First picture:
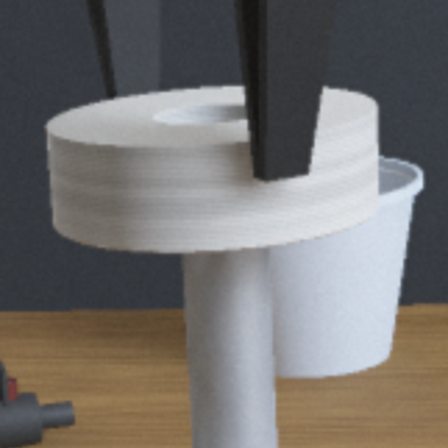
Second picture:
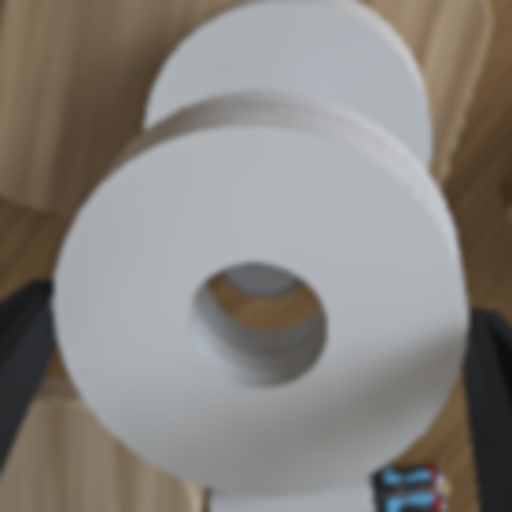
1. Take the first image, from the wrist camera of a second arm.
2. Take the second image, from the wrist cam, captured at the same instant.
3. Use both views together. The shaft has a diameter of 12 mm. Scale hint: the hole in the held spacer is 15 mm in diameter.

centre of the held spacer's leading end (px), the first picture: (214, 213)
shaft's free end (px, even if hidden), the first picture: (223, 213)
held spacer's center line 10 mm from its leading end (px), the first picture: (210, 141)
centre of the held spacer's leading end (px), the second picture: (268, 273)
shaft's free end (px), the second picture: (263, 257)
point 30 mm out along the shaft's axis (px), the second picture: (236, 389)
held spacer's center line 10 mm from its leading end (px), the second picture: (260, 311)
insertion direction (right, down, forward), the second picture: [0.00, -0.32, 0.95]
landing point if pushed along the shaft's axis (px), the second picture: (269, 271)
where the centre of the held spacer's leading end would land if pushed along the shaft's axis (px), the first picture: (214, 216)
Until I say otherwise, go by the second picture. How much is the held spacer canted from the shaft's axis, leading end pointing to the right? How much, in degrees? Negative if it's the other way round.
1
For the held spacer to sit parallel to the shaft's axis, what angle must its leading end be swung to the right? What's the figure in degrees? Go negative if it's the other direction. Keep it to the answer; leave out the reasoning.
-1
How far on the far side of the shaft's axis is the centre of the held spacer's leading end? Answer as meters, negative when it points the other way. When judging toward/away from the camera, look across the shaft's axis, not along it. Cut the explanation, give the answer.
0.0016
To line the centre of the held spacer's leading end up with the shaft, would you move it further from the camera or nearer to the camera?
nearer
